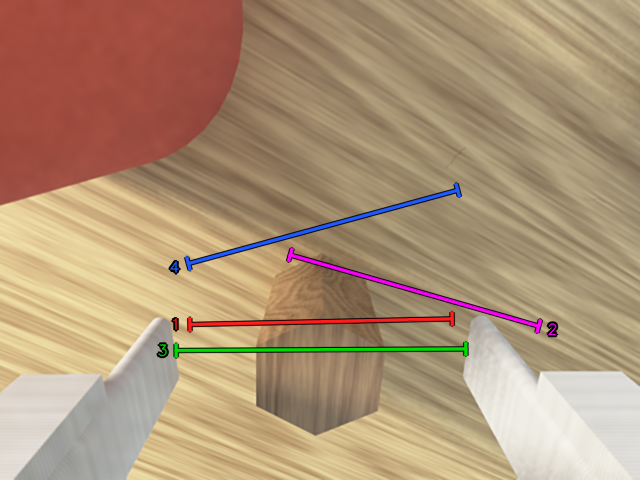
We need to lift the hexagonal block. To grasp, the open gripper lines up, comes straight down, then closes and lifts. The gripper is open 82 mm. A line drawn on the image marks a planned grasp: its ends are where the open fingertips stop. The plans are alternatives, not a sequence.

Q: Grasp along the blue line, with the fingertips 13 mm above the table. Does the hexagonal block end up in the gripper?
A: No

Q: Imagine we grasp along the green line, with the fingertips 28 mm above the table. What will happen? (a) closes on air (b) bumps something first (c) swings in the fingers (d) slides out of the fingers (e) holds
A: e

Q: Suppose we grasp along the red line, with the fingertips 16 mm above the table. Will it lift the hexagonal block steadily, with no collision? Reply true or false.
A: true
